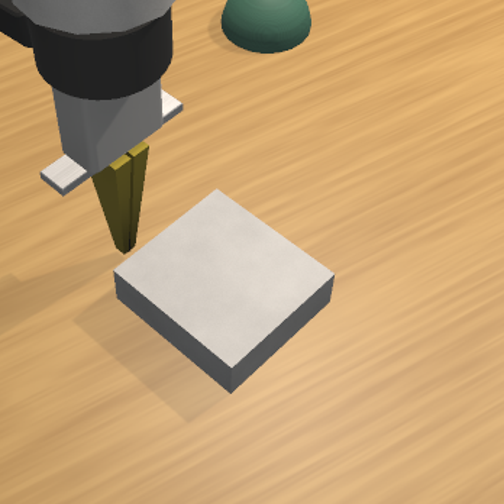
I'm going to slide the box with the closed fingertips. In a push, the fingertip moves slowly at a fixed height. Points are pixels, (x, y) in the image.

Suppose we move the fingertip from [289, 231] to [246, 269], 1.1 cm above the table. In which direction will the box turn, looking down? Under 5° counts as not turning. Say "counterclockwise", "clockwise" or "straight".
straight
